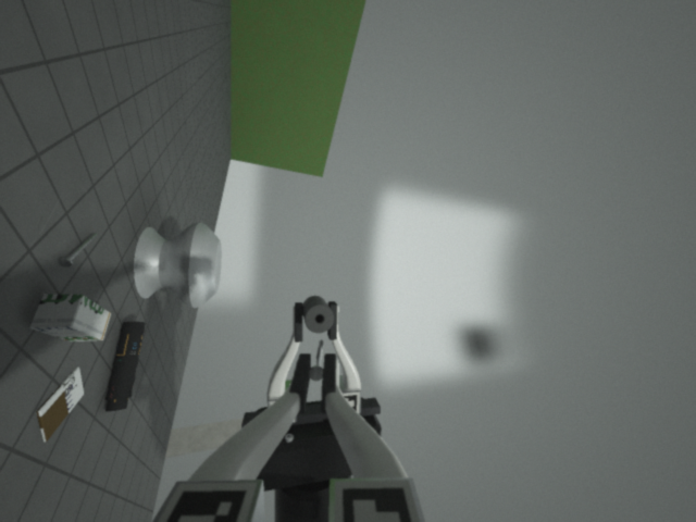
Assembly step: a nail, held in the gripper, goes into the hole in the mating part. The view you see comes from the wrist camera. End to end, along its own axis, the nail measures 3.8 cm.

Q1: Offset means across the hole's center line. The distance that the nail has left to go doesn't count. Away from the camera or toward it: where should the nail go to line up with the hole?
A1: Toward it

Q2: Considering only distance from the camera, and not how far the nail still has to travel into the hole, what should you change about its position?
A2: Move it closer to the camera

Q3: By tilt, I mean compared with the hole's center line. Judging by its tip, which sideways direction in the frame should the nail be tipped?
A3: Left

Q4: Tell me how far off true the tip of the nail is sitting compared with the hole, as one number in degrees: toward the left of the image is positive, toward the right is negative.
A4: -10°

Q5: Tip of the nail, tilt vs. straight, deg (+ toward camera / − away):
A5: -4°

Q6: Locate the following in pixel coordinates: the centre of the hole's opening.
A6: (319, 319)

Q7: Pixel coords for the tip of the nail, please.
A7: (321, 339)

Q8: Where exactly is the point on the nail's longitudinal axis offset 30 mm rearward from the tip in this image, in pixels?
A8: (317, 364)

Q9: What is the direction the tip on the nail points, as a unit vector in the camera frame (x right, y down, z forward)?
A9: [-0.03, -0.07, 1.00]

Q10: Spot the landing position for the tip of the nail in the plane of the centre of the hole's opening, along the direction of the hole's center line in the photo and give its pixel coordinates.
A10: (320, 336)

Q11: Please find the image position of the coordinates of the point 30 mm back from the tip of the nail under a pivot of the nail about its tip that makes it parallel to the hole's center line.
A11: (330, 364)
